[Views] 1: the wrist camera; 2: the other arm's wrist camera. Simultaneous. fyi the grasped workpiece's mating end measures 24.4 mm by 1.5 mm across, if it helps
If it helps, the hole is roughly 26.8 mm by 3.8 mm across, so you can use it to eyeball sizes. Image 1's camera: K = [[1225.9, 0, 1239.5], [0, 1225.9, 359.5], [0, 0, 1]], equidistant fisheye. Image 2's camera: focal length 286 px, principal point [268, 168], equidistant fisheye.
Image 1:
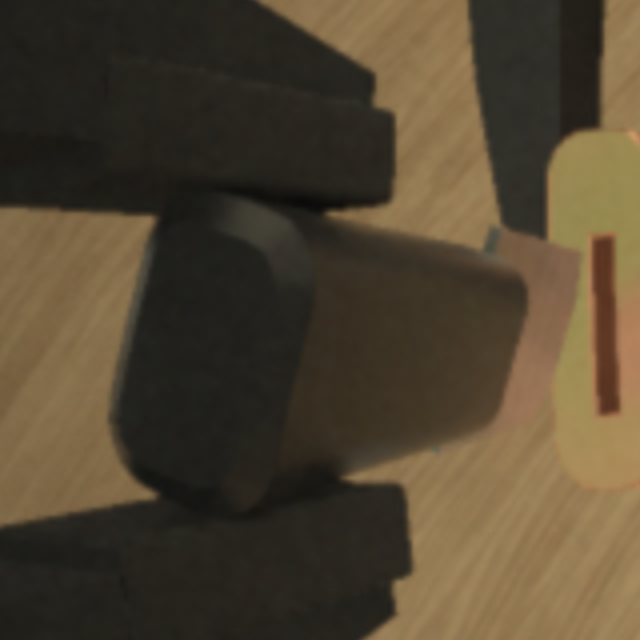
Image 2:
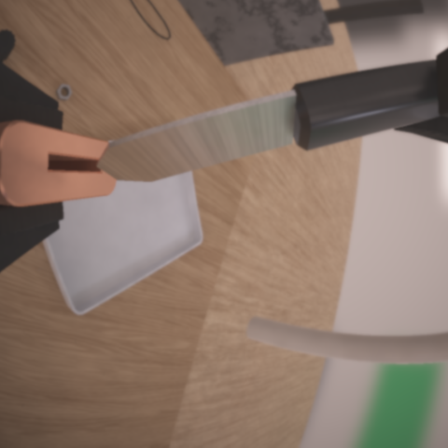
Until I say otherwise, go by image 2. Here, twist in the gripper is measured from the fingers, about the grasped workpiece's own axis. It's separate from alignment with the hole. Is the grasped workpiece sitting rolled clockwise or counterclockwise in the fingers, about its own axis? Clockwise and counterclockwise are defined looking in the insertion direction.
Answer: Clockwise

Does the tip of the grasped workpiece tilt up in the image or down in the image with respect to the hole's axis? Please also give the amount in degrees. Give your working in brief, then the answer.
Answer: Tip at [107, 172]
50 mm back along its center line: [288, 121]
If it were straight, that would be at [295, 172]
The difference has a component of 50.8 px up in the image
At about 3.99 px/mm, that's 50.8 / 3.99 = 12.7 mm
Its tail end leans asin(12.7 / 50) = 15° that way, so its tip points down in the image
Answer: Down, 15°

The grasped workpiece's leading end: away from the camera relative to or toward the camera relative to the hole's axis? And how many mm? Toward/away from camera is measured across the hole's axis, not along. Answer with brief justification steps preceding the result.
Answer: Image 2: tip at [107, 172], hole at [78, 164]
Image 1: tip at [563, 334], hole at [603, 326]
Let g be the gap along the axis, d the offset away from image 2's camera, and s the offset downward in image 2
s ≈ 2.4 mm
In image 2 it looks 8.0 mm out along the axis: 0.82 g + 0.58 d - 0.01 s = 8.0
In image 1 it looks 1.1 mm across the axis (down is positive): 1.0 d + 0.04 s = 1.1
Solving: g = 9.1 mm, d = 1.0 mm
Answer: Away, 1.0 mm

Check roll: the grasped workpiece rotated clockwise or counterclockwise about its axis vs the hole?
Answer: Clockwise

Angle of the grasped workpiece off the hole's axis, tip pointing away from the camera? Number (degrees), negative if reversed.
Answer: -1

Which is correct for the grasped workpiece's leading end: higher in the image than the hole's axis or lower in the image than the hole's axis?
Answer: Lower

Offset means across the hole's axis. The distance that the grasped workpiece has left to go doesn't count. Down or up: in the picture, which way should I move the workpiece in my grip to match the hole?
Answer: up
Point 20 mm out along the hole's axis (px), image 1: [543, 327]
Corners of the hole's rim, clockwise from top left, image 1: [590, 237], [612, 235], [618, 415], [596, 415]
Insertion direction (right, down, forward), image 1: [-0.08, -0.04, 1.00]
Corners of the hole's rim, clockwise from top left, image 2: [49, 153], [102, 159], [101, 171], [49, 169]
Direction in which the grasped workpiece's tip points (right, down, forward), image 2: [-0.96, 0.26, -0.05]
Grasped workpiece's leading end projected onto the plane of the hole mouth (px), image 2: [80, 172]
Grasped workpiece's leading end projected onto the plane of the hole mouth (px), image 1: [590, 333]

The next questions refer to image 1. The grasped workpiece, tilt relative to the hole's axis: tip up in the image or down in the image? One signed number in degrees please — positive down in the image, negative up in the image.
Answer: 0

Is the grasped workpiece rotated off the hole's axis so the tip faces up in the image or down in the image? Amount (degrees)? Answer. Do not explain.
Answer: 0°
